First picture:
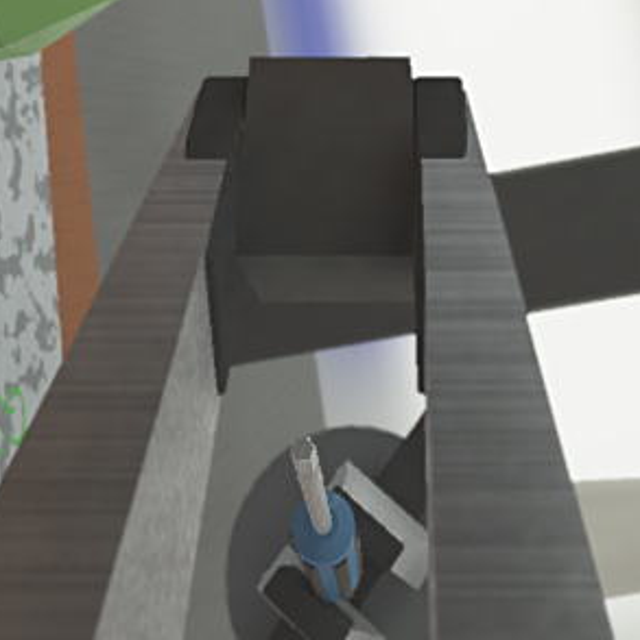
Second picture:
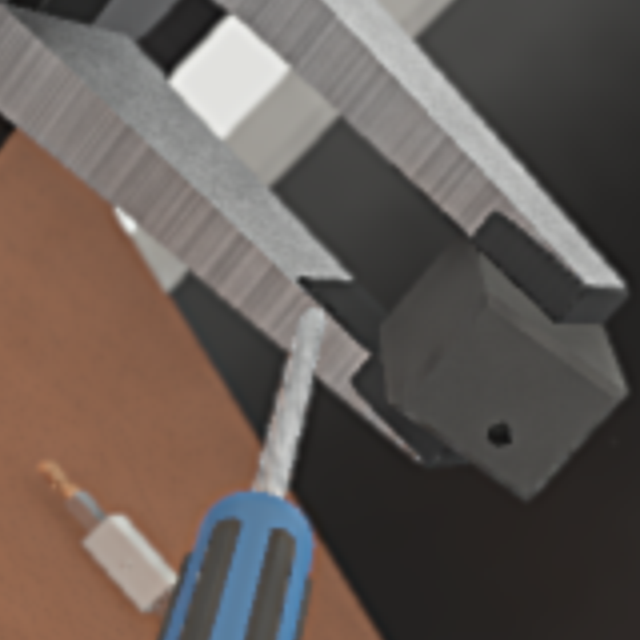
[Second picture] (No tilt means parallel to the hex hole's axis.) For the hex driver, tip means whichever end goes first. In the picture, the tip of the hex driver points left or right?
right
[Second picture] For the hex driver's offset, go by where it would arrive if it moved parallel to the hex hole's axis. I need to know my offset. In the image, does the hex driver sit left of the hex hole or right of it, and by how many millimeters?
Left of it, 22.2 mm
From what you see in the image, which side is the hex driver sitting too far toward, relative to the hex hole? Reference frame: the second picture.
The left
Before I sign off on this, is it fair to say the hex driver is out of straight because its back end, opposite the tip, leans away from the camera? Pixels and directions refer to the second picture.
No
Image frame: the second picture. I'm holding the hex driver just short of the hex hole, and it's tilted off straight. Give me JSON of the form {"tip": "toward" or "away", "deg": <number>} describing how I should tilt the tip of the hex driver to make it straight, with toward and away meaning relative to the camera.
{"tip": "toward", "deg": 4}
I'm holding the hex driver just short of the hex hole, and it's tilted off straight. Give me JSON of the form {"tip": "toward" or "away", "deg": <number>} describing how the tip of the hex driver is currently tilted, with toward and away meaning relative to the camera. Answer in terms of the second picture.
{"tip": "away", "deg": 4}
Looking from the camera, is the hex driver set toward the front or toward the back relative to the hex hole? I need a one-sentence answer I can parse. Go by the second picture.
It is set toward the front.
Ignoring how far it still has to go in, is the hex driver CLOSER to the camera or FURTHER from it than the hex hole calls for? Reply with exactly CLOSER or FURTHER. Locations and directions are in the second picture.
CLOSER
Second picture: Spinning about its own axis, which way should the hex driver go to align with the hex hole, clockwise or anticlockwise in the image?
It should go clockwise.
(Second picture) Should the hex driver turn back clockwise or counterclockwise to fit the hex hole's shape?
clockwise
